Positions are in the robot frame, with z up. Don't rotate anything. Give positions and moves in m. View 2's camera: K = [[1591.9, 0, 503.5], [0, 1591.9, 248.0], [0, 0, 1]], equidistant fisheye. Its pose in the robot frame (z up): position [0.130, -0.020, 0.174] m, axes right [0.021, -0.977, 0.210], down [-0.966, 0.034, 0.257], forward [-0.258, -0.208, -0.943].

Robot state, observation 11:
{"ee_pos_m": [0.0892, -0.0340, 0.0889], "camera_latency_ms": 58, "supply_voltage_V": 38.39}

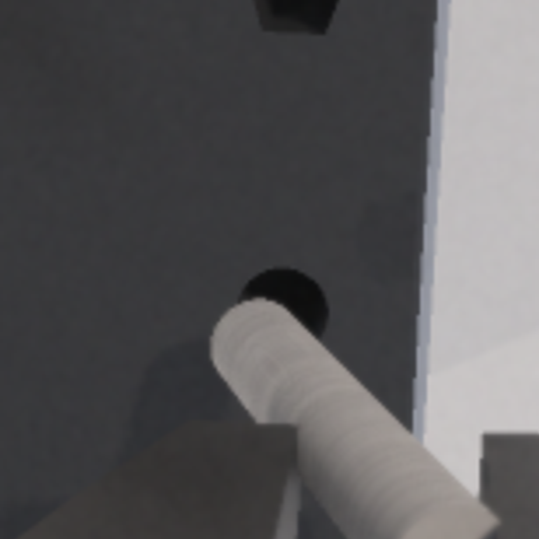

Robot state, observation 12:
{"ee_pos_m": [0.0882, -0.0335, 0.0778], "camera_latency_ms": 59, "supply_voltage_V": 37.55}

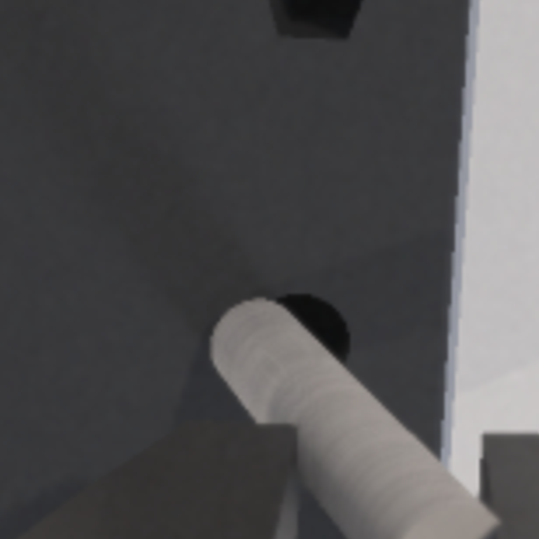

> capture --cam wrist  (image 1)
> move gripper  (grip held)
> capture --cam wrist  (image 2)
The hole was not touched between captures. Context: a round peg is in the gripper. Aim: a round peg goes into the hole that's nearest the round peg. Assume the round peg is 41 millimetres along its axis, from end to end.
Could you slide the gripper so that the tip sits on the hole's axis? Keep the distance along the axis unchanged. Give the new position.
[0.0880, -0.0368, 0.0783]
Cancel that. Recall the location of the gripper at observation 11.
[0.0892, -0.0340, 0.0889]
